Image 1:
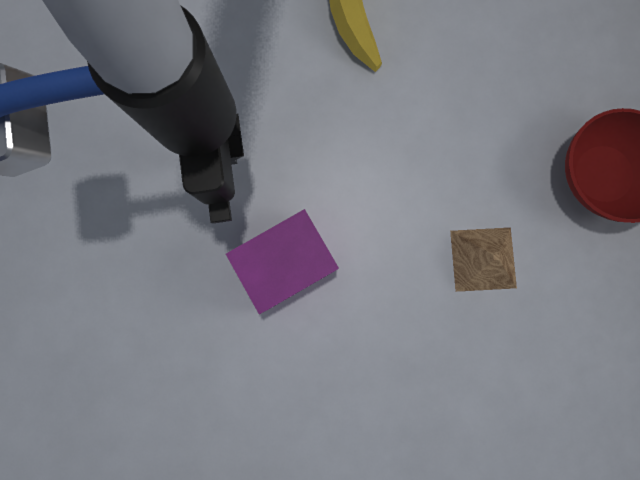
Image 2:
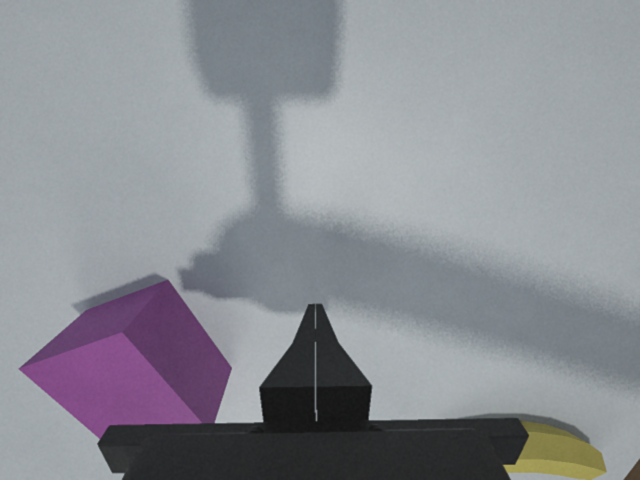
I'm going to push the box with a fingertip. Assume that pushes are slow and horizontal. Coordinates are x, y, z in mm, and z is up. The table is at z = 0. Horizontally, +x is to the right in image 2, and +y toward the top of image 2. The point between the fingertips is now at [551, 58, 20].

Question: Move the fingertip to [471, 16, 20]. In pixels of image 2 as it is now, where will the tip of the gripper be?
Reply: [168, 377]

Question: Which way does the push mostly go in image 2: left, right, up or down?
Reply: left

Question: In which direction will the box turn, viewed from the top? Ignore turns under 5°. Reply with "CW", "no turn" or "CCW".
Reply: CW
